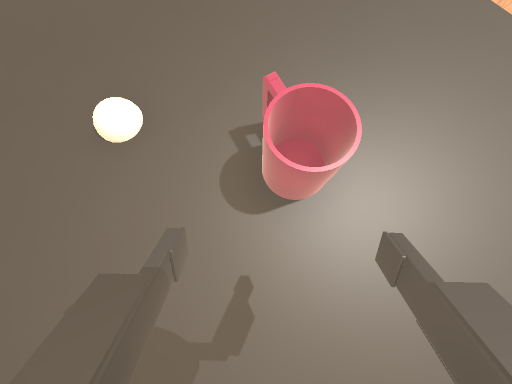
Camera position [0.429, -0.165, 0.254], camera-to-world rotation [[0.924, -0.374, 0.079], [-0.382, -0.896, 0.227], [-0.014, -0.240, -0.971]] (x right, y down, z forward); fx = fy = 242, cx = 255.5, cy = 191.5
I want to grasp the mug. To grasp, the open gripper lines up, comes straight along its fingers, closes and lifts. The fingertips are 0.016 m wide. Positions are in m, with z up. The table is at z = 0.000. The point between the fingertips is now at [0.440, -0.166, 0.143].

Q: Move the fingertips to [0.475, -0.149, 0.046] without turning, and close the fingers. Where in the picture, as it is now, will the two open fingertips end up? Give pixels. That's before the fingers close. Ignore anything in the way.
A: [252, 211] and [351, 213]

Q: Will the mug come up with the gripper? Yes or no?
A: No

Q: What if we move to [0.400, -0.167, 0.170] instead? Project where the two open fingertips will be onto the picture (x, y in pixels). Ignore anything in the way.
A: [48, 289] and [309, 296]

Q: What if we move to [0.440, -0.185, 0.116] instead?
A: [212, 276] and [371, 280]

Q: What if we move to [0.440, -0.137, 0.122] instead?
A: [182, 195] and [334, 197]

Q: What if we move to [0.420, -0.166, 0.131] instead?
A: [155, 258] and [329, 262]
